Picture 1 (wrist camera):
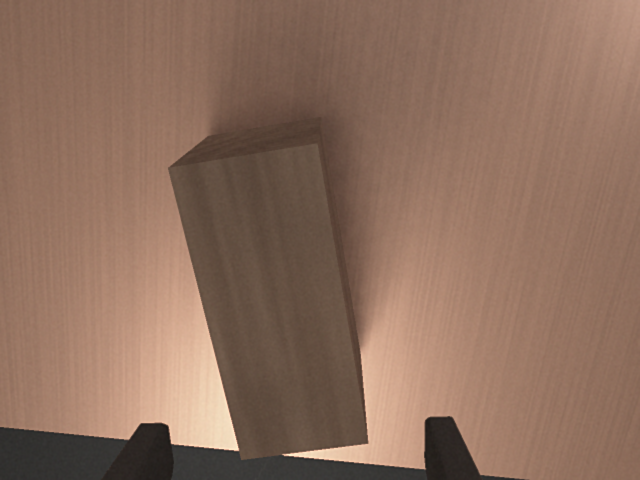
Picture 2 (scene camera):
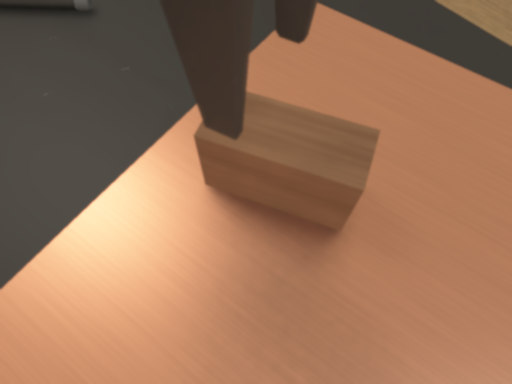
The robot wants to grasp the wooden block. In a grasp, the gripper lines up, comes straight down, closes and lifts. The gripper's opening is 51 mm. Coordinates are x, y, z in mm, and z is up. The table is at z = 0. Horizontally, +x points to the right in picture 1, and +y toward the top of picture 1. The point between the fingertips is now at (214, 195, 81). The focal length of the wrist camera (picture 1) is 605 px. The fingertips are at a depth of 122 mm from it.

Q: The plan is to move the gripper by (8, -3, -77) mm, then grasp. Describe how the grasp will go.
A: A finger hits the wooden block on the way in.

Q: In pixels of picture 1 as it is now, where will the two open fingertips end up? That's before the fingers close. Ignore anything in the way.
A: (257, 299) and (415, 294)

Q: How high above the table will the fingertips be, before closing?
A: 3 mm

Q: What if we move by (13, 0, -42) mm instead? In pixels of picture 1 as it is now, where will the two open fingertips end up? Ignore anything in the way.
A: (258, 345) and (450, 340)

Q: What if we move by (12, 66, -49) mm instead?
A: (251, 89) and (461, 81)

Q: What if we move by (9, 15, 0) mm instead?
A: (208, 378) and (473, 371)
